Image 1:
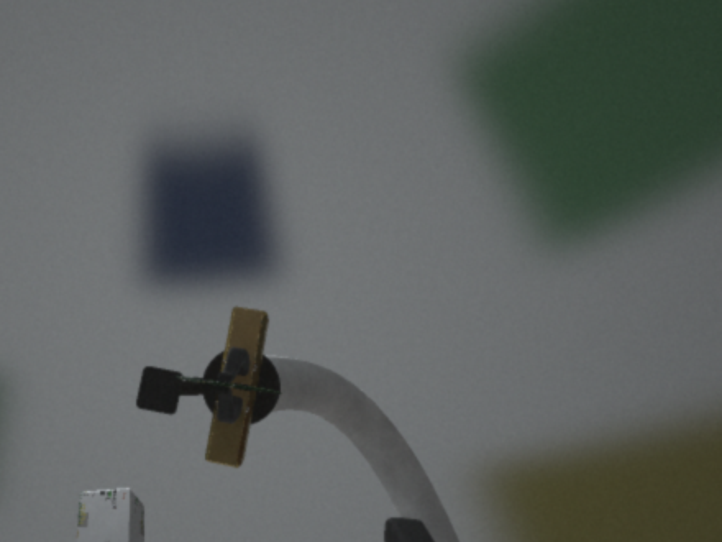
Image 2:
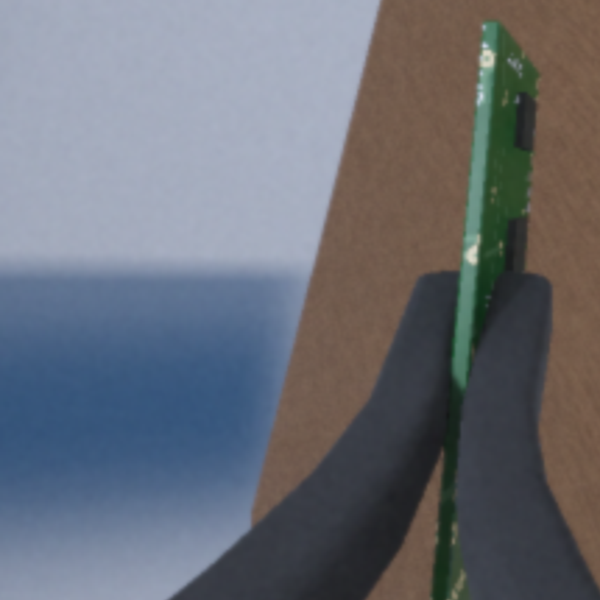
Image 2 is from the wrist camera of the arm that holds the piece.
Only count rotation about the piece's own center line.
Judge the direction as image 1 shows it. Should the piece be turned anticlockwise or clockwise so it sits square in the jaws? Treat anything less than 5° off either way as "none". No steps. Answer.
none

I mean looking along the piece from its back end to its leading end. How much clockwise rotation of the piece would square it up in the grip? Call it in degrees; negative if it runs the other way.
-2

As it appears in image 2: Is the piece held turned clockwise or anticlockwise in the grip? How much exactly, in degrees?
2° clockwise

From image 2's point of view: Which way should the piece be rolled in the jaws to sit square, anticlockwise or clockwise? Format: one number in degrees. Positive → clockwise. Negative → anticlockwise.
-2
